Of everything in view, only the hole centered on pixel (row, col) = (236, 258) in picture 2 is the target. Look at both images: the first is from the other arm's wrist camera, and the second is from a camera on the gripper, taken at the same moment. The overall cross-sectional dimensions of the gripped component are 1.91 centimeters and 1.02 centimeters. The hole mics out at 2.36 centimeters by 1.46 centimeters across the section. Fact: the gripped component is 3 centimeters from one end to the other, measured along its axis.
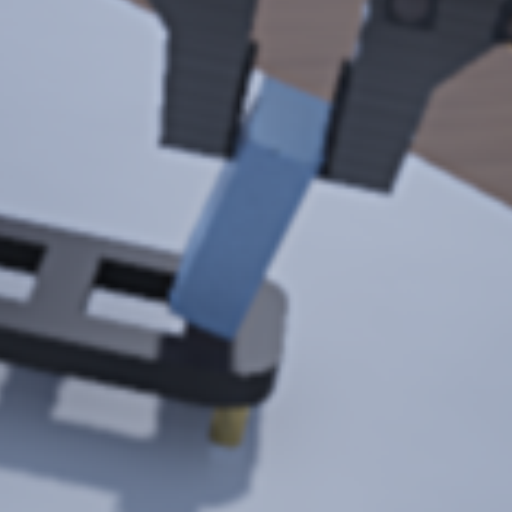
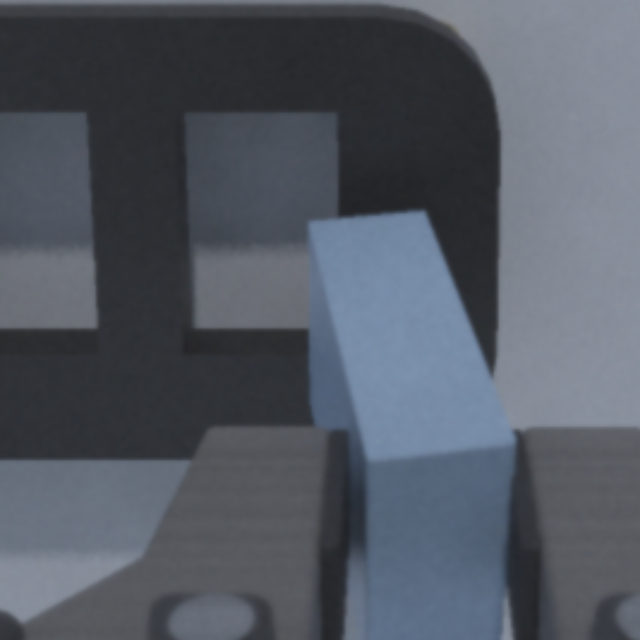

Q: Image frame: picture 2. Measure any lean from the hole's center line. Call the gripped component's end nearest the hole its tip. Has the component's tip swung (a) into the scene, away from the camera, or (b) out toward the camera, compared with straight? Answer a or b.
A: b

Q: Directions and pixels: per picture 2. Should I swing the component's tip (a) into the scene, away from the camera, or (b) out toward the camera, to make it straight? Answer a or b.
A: a

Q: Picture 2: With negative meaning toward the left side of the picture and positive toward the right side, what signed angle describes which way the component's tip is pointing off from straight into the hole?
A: -12.9°

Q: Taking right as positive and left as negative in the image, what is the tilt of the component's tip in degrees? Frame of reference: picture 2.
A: -12.9°

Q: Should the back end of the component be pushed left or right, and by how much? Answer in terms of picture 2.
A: Left, 12.9°

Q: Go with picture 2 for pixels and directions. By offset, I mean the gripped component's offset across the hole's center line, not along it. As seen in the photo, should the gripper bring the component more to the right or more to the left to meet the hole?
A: It should bring it more to the left.

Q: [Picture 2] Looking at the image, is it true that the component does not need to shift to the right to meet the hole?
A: Yes

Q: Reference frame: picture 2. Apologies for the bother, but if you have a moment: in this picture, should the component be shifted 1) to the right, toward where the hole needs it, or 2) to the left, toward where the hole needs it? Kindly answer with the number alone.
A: 2

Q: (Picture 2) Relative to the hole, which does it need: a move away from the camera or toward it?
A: toward

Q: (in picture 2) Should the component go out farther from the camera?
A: No
